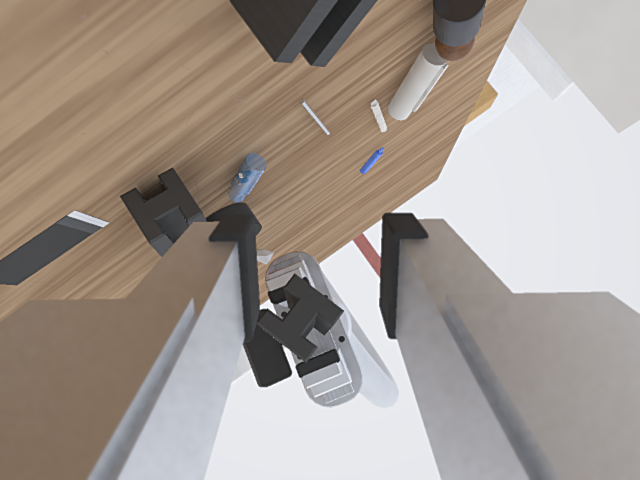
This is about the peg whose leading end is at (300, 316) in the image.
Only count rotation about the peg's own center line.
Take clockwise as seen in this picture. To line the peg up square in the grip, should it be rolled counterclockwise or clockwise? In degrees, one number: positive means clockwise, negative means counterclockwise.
31

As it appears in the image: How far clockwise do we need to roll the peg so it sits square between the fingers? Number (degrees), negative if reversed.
31

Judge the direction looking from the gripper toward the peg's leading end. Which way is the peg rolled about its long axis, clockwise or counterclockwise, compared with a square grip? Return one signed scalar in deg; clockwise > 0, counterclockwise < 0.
31
